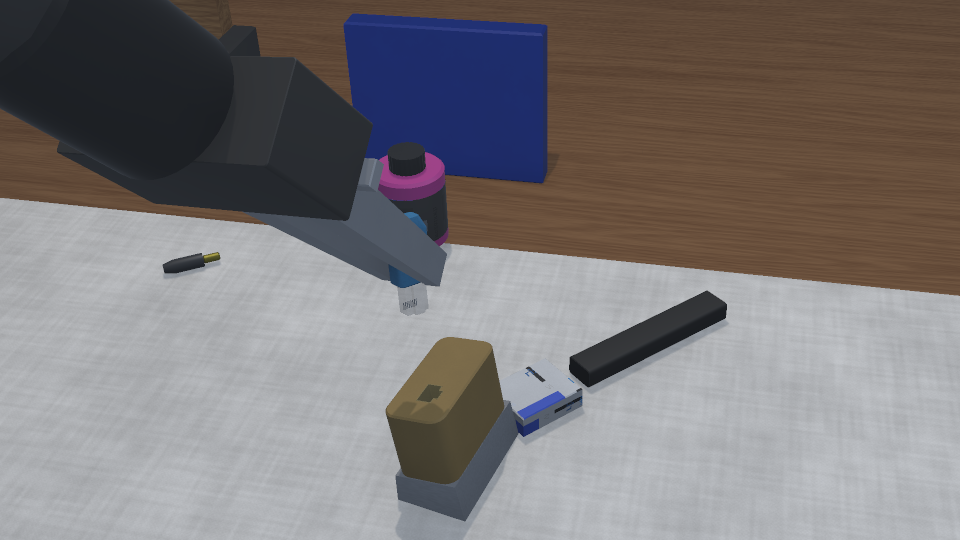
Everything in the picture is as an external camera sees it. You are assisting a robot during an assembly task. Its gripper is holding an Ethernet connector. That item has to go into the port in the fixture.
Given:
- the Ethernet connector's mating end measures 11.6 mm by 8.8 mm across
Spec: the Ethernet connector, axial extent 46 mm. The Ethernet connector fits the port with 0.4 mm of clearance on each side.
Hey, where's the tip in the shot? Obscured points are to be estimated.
(414, 310)

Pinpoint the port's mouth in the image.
(429, 393)

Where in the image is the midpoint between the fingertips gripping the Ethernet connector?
(416, 268)

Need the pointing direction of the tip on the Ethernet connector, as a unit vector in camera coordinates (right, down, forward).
[0.08, 0.93, 0.37]

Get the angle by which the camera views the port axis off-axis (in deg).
53 degrees

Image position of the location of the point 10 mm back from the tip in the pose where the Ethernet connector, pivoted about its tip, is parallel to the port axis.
(410, 292)

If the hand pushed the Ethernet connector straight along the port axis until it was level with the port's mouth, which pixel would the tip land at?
(433, 387)

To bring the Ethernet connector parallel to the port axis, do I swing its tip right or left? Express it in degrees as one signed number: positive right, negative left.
7

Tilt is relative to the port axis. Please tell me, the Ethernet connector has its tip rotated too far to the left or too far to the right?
Too far to the left.

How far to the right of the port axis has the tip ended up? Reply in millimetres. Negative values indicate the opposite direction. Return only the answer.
2.6

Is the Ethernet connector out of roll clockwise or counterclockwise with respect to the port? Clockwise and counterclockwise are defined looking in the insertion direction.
clockwise

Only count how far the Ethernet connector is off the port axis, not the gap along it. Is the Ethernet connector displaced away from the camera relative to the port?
Yes

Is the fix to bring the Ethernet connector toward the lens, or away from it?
Toward the lens, 3.4 mm.

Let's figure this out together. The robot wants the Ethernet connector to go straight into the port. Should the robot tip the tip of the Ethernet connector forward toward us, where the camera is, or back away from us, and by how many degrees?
Back away from us, 9 degrees.

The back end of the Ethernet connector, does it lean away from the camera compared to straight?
Yes
